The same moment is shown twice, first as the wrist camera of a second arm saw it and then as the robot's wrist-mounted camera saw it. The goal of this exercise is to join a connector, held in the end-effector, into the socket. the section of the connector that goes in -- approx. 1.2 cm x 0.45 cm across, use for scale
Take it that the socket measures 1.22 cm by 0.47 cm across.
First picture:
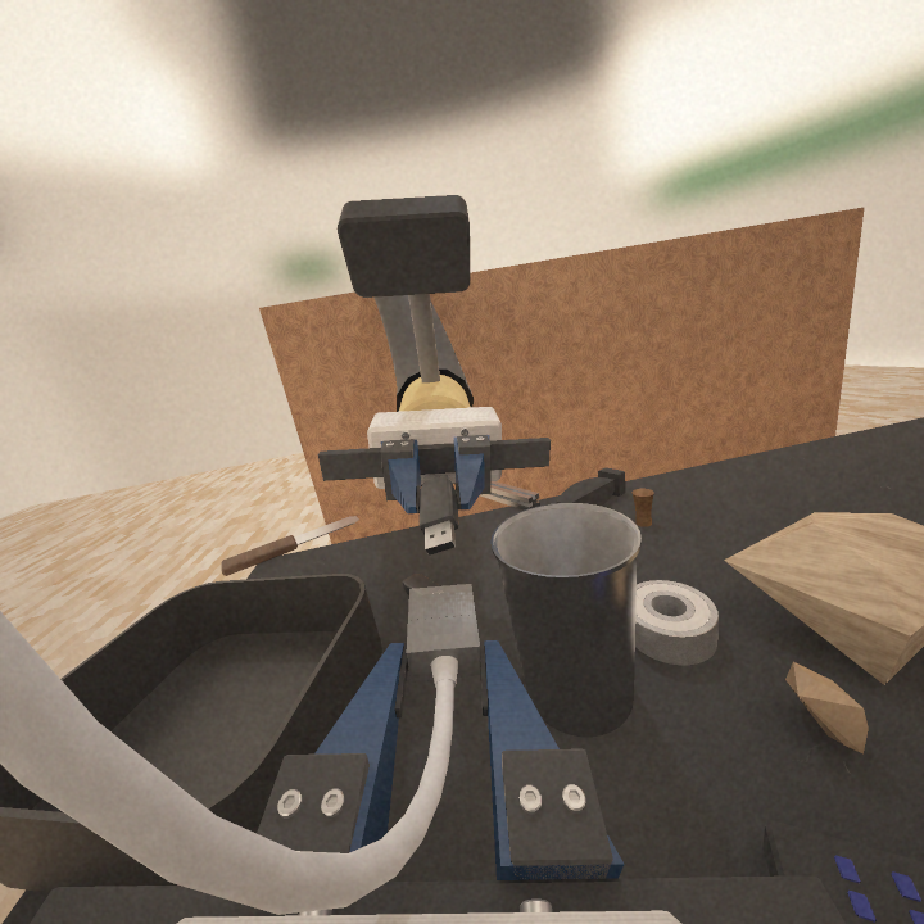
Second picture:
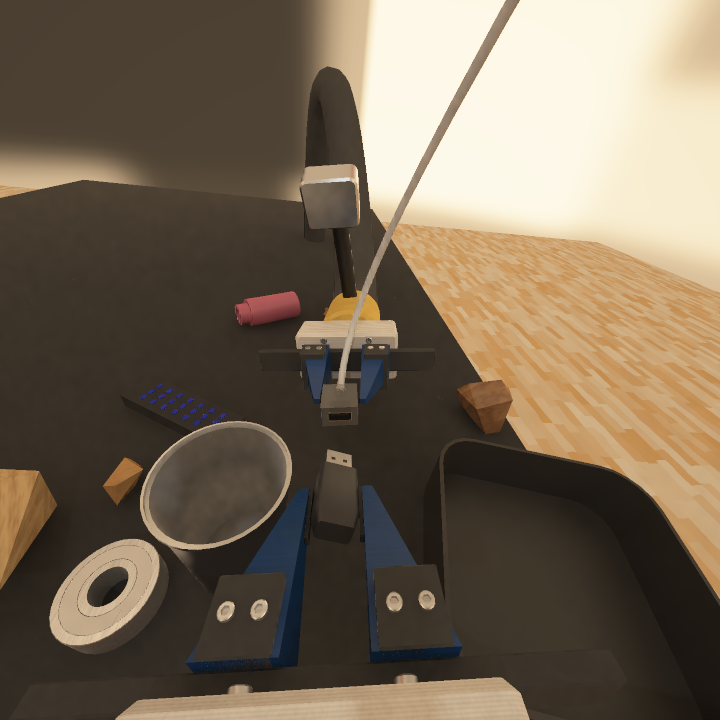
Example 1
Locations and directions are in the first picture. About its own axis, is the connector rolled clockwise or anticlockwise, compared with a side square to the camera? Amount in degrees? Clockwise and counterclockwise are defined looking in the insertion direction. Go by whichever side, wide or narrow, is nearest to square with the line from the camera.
clockwise, 21°
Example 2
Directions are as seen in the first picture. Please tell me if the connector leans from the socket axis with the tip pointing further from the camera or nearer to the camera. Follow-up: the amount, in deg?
further, 8°
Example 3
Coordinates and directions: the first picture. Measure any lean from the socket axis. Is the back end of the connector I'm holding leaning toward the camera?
Yes.
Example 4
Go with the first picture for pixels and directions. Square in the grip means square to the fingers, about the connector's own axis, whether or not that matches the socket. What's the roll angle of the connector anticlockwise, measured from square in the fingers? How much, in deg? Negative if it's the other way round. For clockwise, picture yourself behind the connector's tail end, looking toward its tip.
-19
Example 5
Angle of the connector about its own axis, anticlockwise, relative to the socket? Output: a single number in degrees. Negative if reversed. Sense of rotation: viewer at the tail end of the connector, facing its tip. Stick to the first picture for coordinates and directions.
-19
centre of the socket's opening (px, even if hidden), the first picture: x=441, y=599
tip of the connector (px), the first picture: x=440, y=548
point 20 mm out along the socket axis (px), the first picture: x=439, y=559
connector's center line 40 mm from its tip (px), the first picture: x=437, y=486
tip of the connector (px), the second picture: x=338, y=455
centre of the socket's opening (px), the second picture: x=339, y=416
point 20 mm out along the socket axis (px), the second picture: x=339, y=441
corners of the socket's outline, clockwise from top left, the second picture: x=328, y=413, x=350, y=412, x=351, y=419, x=329, y=420
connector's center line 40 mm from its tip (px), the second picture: x=334, y=528
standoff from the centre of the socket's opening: 28 mm
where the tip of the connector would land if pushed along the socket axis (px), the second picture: x=339, y=418
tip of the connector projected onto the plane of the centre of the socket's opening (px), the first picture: x=443, y=602
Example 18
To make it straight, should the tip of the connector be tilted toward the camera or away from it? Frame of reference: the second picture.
The tip should be tilted 8° toward the camera.
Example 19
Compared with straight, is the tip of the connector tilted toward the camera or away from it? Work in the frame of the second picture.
The tip is tilted 8° away from the camera.
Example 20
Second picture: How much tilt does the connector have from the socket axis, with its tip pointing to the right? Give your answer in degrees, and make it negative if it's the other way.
1
